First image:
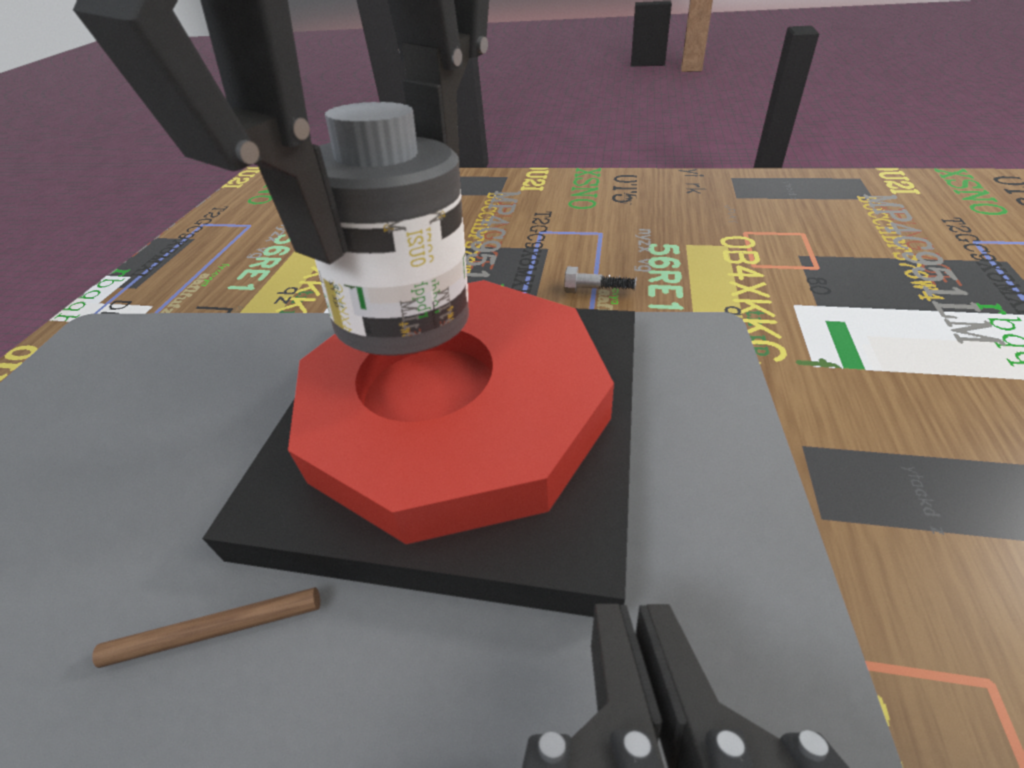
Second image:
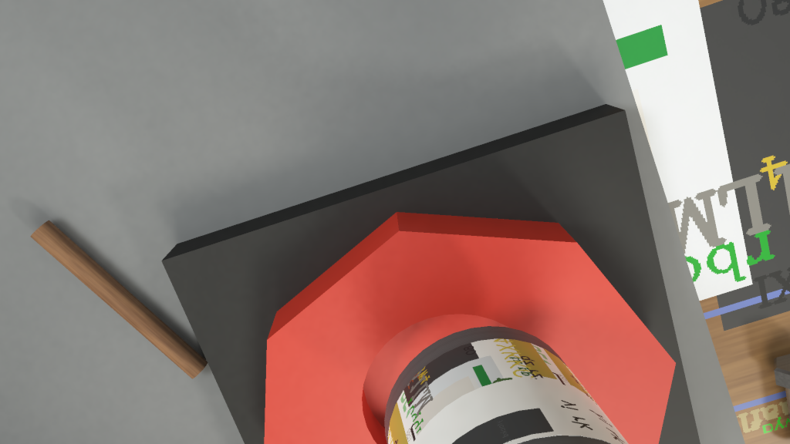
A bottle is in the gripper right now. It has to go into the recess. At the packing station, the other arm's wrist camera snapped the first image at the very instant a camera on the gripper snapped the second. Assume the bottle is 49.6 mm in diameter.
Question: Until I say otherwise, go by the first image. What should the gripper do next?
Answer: Swing the bottle's back end 5° left and 4° toward the camera, pivoting on its leading end. Shift the bottle 3.0 mm right and 8.5 mm toward the camera. Then slide it straight in.
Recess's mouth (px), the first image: (424, 370)
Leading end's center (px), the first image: (402, 320)
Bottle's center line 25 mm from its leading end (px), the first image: (392, 257)
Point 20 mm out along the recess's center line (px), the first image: (413, 329)
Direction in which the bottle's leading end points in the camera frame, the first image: [0.00, 0.78, 0.63]
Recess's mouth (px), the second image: (454, 399)
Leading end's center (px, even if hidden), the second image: (479, 410)
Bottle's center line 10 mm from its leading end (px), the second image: (490, 433)
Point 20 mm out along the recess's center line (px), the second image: (463, 440)
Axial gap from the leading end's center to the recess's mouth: 19.1 mm
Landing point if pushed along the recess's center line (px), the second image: (469, 373)
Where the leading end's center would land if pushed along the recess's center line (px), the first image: (413, 358)
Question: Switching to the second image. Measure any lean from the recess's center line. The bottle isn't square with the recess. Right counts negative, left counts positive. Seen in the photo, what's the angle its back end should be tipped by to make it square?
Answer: 6°
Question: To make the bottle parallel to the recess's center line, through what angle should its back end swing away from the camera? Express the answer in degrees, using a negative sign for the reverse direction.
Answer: -2
